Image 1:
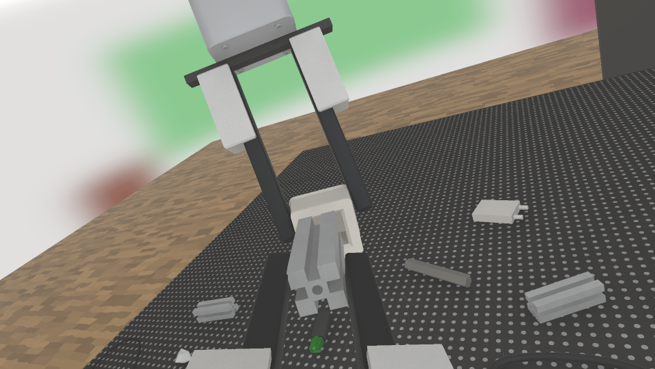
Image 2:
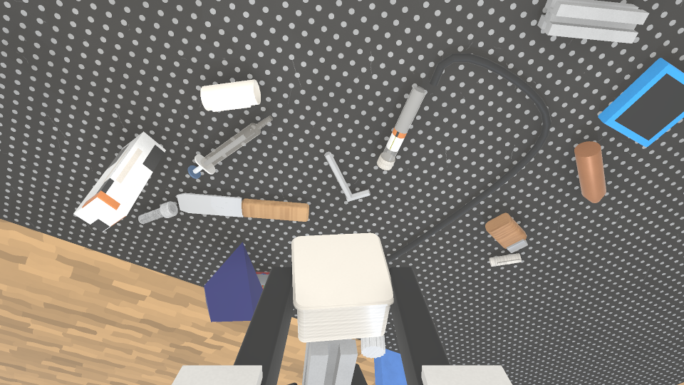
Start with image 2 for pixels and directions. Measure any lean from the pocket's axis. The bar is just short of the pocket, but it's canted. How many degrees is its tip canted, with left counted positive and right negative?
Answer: -4°

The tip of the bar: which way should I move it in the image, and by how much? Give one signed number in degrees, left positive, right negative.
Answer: 4°

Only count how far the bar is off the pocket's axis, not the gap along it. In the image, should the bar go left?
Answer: No

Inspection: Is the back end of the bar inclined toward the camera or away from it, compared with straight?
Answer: The back end is inclined 3° toward the camera.

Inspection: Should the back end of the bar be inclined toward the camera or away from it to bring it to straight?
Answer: The back end should be inclined 3° away from the camera.

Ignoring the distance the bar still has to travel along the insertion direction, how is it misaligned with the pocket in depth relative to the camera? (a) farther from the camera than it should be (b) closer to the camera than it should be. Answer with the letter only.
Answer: b

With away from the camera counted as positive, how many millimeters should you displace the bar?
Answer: 8 mm

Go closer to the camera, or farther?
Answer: Farther.
